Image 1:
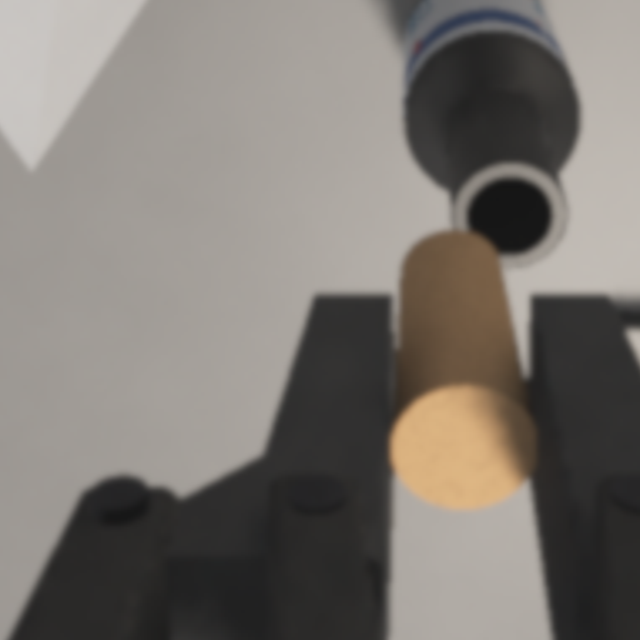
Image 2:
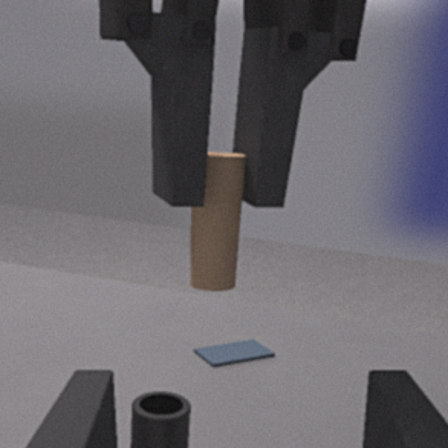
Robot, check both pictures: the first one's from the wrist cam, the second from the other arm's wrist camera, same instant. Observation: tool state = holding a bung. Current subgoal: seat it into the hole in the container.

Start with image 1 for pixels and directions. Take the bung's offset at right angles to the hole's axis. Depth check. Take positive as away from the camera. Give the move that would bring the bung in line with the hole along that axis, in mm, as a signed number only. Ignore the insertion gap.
+11.2

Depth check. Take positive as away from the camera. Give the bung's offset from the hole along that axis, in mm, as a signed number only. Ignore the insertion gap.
-11.2

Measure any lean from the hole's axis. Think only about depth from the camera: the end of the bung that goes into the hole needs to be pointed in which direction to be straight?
Away from the camera

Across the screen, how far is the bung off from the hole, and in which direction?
9.2 mm to the left

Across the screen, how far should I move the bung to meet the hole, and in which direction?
9.2 mm to the right
